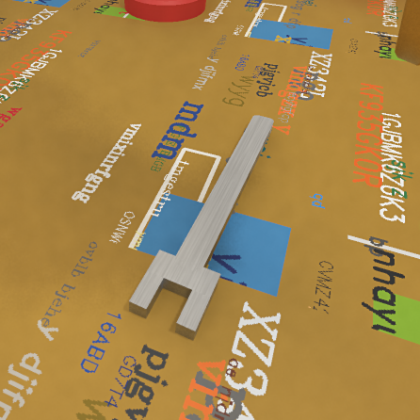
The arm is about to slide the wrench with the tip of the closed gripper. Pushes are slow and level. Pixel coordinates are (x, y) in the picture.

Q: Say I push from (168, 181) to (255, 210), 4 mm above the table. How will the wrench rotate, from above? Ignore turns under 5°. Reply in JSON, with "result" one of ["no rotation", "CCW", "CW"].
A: {"result": "CW"}
